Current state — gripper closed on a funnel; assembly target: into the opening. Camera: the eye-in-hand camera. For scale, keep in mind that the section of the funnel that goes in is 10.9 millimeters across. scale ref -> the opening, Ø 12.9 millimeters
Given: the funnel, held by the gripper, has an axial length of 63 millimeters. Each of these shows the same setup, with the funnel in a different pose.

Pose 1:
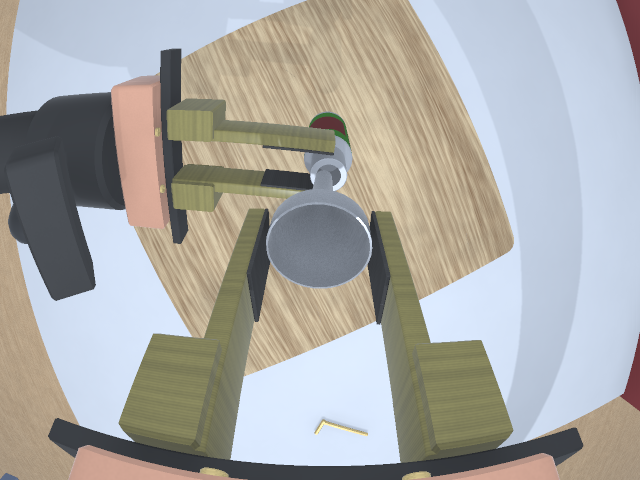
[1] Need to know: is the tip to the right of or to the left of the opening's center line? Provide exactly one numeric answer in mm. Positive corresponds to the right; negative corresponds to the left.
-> -3
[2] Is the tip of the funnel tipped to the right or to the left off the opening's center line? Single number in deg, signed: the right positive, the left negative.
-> 1
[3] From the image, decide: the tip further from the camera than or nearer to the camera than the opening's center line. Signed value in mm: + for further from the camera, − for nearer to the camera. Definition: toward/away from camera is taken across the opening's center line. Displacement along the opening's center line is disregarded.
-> 1
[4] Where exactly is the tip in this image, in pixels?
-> (323, 177)
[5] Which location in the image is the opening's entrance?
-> (328, 175)
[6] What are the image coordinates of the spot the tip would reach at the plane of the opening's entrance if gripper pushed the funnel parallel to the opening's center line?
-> (323, 177)
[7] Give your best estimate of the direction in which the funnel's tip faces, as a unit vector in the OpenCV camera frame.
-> [0.02, -0.57, 0.82]

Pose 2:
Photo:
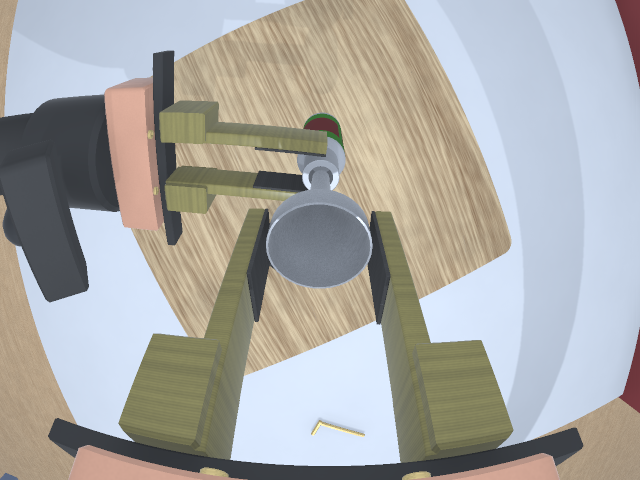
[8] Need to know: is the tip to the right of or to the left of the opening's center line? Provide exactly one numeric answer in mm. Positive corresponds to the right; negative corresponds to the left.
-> 0
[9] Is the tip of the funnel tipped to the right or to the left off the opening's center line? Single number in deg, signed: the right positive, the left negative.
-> 0
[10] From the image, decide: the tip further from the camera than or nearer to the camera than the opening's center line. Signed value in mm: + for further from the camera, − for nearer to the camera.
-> 0
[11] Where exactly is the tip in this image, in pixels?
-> (320, 177)
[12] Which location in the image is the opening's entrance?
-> (320, 177)
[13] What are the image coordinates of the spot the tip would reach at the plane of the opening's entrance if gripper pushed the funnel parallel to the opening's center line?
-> (320, 177)
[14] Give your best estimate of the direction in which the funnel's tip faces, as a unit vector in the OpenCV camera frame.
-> [-0.01, -0.57, 0.82]

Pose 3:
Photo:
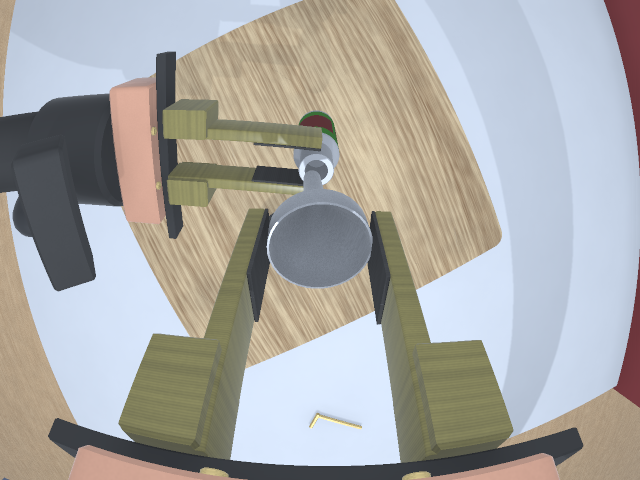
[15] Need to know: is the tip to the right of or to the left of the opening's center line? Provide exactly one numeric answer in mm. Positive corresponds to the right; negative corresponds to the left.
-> -2
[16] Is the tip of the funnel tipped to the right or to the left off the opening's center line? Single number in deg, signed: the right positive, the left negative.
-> -3
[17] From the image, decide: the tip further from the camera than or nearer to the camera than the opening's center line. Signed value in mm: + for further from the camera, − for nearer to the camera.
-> -1
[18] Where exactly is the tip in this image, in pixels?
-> (312, 178)
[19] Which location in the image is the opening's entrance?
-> (316, 170)
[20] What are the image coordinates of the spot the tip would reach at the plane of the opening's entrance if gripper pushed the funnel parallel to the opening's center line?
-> (312, 169)
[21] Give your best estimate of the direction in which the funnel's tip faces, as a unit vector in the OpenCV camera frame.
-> [-0.09, -0.57, 0.82]

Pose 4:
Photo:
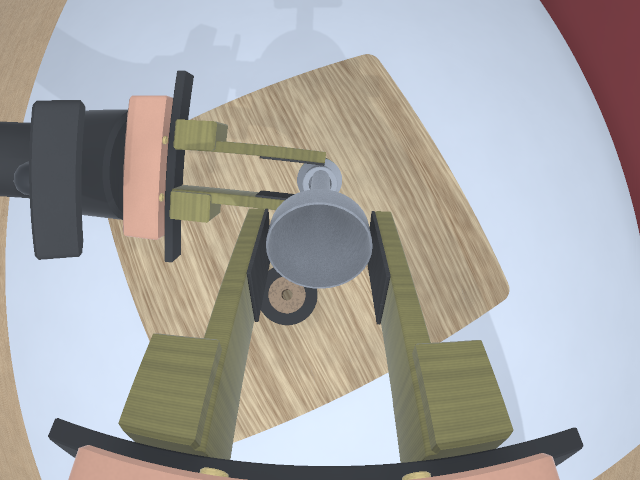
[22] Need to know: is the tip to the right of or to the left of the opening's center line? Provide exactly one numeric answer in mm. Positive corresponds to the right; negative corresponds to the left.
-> 0
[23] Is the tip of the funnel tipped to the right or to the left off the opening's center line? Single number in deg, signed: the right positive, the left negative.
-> 2
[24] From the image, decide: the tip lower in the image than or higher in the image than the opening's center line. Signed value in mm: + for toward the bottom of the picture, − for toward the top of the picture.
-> -5
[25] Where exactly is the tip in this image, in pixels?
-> (320, 177)
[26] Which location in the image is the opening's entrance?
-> (320, 184)
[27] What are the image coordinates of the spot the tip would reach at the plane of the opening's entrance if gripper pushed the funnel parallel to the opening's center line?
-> (320, 176)
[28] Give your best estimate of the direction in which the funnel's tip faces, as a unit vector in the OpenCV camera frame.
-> [-0.01, -0.57, 0.82]

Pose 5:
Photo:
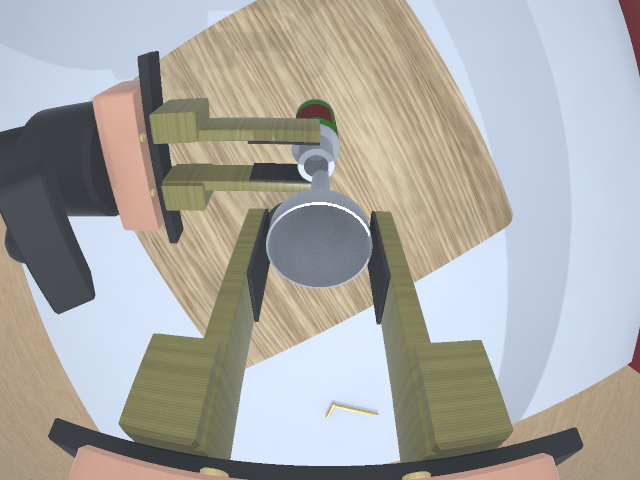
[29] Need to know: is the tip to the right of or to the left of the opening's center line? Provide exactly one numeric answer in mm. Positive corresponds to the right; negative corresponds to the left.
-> 2
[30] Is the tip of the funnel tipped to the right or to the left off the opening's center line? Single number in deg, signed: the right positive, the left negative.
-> 2
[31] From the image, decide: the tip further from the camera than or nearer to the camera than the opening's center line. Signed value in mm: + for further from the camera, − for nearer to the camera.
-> 5
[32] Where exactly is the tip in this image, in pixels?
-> (320, 177)
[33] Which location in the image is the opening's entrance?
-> (316, 166)
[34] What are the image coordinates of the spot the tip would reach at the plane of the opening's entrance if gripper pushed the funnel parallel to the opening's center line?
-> (320, 175)
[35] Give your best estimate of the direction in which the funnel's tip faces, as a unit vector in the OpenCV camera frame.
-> [-0.01, -0.57, 0.82]

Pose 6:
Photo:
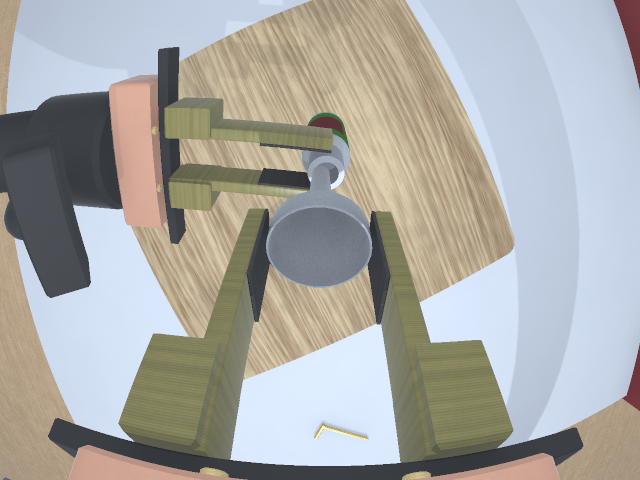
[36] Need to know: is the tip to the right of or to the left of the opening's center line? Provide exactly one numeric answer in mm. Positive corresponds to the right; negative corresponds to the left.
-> -3
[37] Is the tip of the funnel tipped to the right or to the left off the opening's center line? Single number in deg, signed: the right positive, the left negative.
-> 0
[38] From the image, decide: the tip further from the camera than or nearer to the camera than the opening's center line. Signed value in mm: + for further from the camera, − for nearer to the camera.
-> 0
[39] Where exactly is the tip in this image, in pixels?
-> (320, 173)
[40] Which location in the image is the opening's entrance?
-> (326, 173)
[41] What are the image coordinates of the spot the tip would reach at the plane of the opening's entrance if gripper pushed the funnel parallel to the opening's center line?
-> (320, 172)
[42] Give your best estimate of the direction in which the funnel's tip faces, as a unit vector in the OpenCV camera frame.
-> [0.00, -0.61, 0.79]
